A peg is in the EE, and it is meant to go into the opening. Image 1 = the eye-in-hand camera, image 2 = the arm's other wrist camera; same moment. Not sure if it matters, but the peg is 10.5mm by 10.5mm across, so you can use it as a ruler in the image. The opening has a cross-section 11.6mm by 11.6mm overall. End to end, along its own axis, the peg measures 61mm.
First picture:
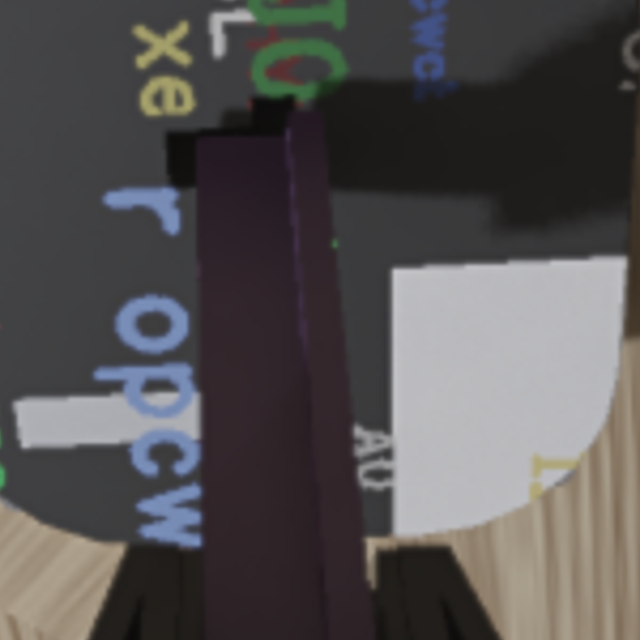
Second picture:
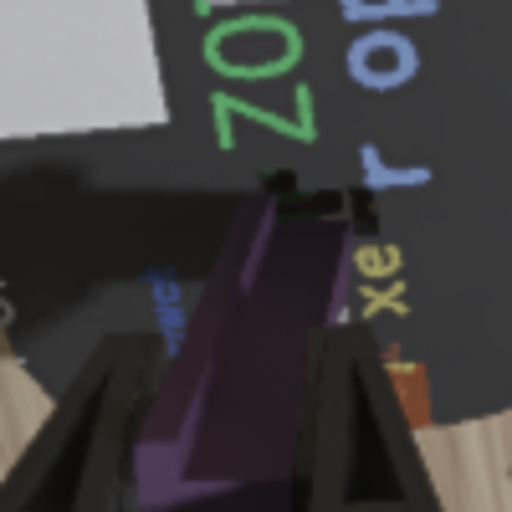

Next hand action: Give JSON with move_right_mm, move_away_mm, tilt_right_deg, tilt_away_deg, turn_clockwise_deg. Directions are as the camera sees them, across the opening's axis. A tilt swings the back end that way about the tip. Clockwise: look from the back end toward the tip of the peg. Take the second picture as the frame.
{"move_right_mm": 1.9, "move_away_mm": -1.8, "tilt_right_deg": 3, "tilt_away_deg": 16, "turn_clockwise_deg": -4}
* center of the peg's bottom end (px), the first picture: (257, 157)
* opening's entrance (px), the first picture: (232, 157)
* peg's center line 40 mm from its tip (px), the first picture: (281, 585)
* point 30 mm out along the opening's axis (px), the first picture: (236, 364)
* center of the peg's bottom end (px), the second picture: (299, 243)
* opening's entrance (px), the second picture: (320, 215)
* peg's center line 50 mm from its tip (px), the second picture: (236, 447)
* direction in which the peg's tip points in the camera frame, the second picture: [0.01, -0.17, 0.99]
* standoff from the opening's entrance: 0.0028 m
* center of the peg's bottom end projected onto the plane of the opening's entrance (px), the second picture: (301, 228)
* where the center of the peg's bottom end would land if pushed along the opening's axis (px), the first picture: (256, 141)
